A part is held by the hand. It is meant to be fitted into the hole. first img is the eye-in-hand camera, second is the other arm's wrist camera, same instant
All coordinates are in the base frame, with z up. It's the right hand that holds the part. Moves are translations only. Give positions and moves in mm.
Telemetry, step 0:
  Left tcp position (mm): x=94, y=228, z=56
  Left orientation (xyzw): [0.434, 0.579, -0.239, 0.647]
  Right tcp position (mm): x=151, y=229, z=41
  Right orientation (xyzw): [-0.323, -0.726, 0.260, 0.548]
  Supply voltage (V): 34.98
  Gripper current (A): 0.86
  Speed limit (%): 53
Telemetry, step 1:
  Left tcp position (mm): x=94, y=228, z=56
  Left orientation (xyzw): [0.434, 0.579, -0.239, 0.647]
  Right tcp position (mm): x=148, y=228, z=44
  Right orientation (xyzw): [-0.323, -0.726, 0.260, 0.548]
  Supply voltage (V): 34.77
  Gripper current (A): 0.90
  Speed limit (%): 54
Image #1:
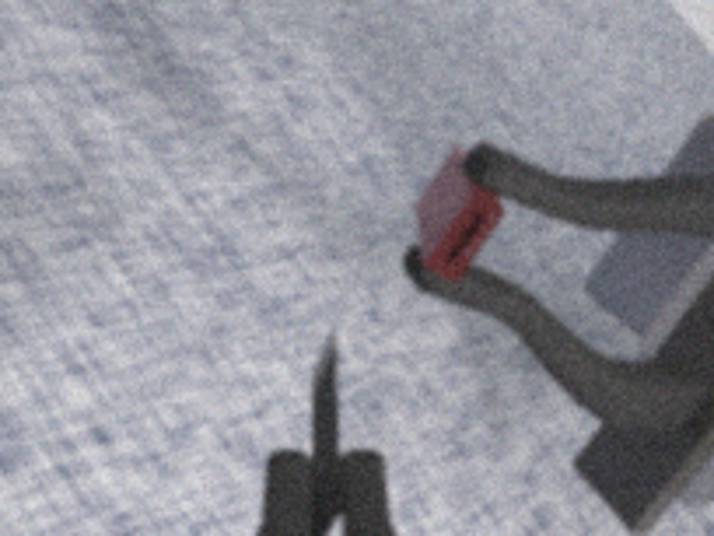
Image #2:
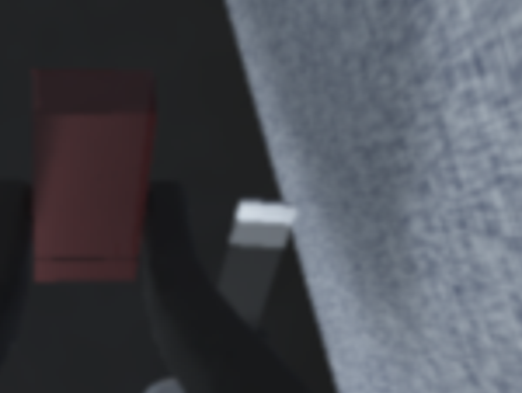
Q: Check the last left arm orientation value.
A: [0.434, 0.579, -0.239, 0.647]

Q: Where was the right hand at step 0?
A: x=151, y=229, z=41
